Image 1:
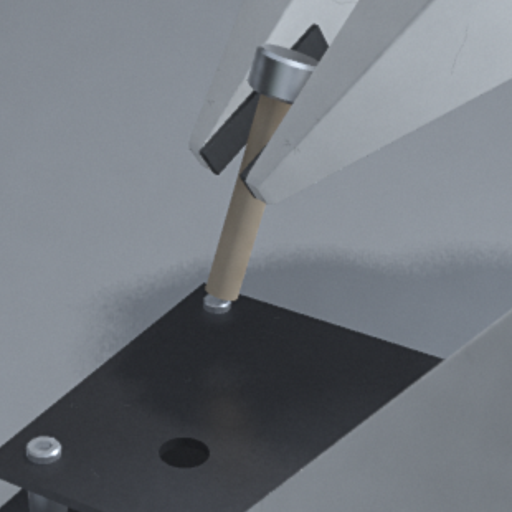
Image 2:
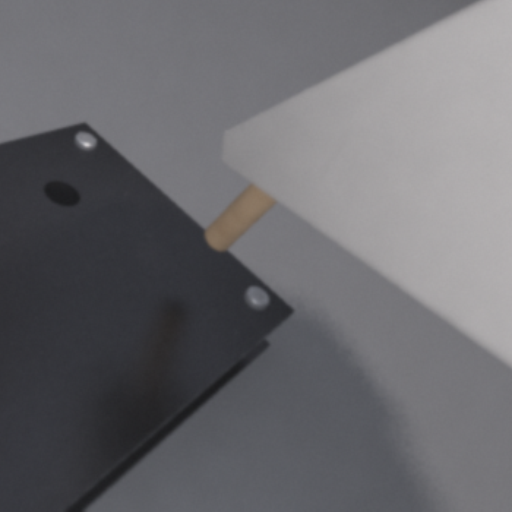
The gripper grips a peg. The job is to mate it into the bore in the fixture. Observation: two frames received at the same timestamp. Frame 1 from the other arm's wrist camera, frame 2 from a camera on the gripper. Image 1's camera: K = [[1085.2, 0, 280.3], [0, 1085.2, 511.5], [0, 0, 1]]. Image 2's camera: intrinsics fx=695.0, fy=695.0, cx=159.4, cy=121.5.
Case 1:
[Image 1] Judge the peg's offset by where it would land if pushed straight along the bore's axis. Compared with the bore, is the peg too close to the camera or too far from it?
Too far

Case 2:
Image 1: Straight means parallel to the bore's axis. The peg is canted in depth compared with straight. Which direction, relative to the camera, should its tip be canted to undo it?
Away from the camera

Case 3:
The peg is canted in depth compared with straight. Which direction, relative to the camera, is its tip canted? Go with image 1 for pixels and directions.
Toward the camera

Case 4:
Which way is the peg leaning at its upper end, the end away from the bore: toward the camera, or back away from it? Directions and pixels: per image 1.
Back away from it

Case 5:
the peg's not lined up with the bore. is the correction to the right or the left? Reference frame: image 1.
to the left

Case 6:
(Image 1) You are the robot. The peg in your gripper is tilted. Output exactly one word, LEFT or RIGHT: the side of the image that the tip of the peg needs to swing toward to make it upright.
RIGHT
